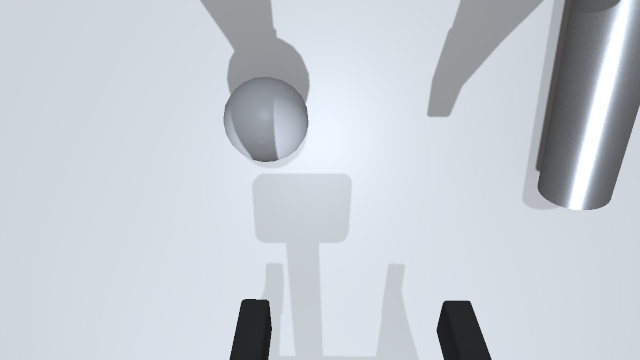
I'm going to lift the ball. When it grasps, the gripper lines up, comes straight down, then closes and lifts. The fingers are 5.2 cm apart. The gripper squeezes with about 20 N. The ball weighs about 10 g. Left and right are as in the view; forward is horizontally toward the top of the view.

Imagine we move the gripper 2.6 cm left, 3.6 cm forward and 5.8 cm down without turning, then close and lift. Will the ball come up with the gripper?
Yes
